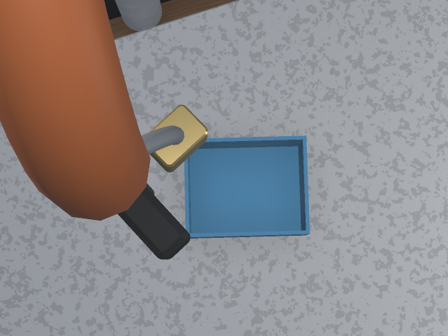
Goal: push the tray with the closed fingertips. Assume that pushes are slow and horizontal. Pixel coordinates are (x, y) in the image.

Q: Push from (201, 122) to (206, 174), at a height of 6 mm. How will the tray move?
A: It slides, and turns counterclockwise by about 25° (seen from above).
